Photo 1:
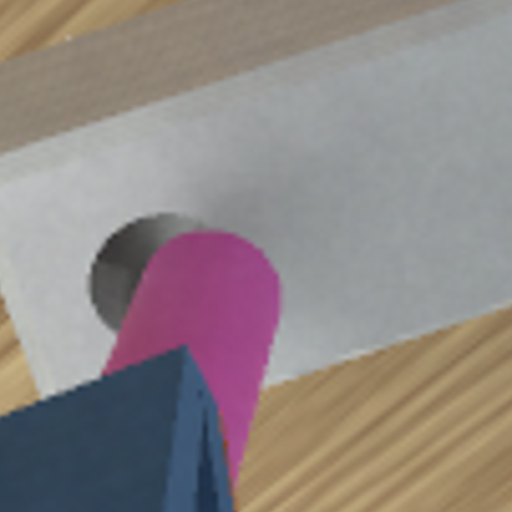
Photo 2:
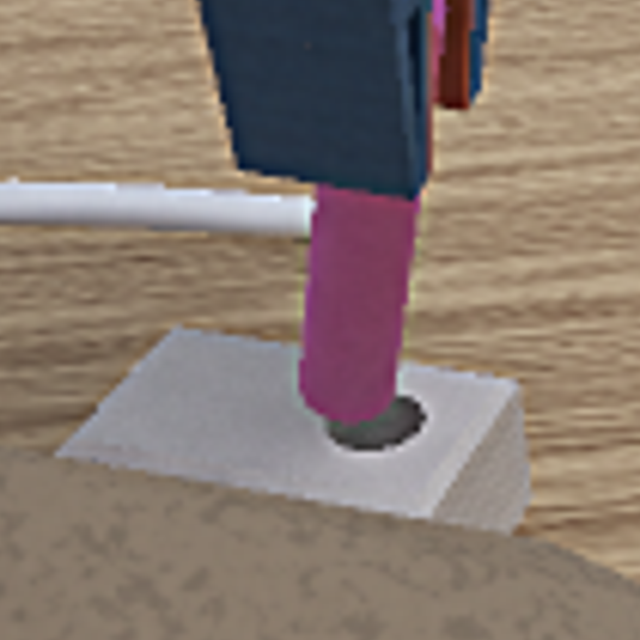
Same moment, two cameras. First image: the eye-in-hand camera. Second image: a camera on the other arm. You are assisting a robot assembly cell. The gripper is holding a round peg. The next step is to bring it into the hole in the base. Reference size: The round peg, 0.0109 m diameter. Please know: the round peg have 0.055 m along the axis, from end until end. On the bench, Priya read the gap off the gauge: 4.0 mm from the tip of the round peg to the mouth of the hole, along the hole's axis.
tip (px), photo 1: (211, 296)
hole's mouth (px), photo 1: (161, 280)
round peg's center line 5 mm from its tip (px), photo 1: (202, 323)
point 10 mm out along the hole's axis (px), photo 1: (183, 342)
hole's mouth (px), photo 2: (375, 421)
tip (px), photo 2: (346, 385)
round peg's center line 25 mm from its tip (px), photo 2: (363, 228)
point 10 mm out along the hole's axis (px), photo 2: (363, 347)
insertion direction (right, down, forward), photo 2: [0.06, 0.81, 0.59]
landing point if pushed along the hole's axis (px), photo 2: (351, 414)
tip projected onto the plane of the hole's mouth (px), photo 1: (202, 272)
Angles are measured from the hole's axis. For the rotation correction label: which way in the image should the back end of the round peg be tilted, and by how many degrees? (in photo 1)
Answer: Right, 16°
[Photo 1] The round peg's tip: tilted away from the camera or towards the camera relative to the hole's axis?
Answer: away
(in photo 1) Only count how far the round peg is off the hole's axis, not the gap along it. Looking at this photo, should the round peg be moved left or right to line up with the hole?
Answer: It should be moved left.
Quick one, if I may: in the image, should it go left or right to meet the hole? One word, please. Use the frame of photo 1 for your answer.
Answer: left
